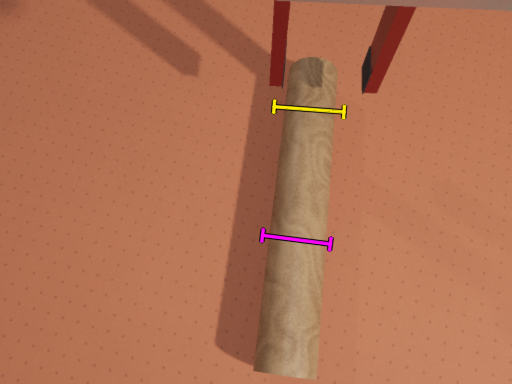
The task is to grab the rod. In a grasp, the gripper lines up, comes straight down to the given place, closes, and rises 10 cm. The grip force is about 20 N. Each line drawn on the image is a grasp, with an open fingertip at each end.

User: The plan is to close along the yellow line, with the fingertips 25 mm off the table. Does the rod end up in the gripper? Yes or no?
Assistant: No
